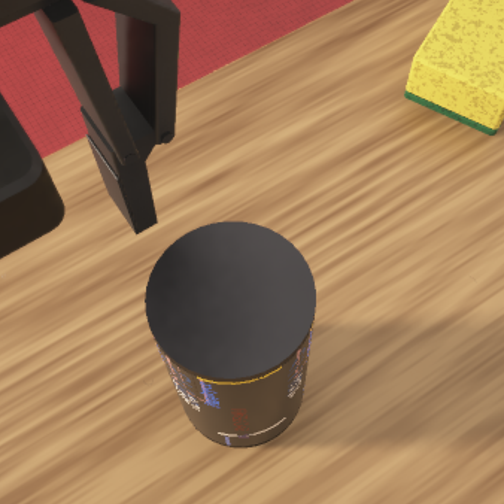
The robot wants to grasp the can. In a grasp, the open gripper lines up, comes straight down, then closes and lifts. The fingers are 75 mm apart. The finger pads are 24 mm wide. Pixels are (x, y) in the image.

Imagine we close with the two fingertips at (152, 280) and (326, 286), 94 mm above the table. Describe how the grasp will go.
It's held firmly, and lifts cleanly.
